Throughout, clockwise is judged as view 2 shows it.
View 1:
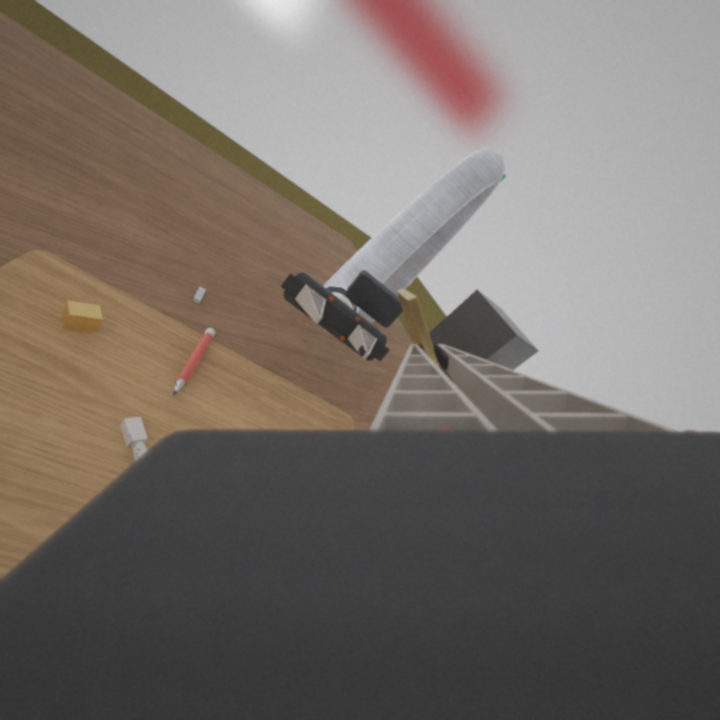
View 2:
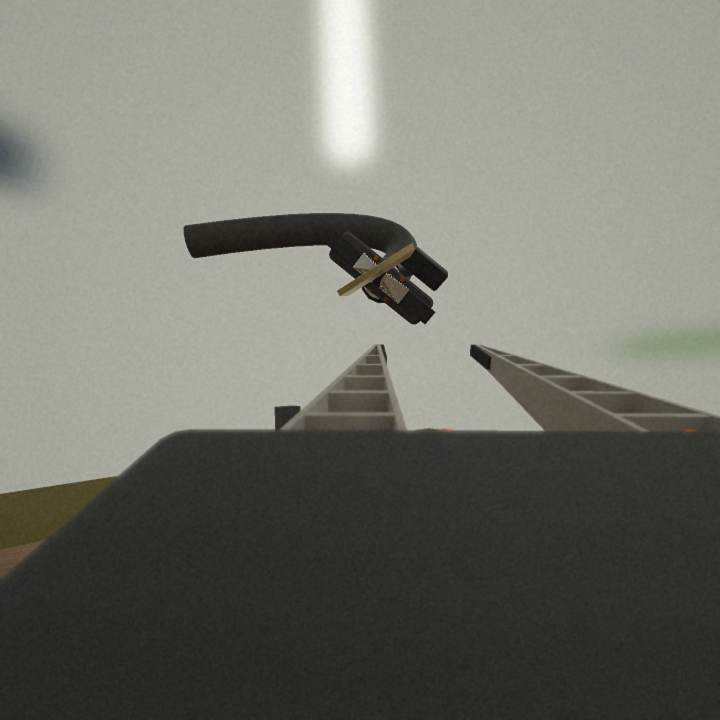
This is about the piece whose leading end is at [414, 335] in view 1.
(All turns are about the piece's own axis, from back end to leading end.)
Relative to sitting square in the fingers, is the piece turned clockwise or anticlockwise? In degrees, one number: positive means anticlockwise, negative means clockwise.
-20
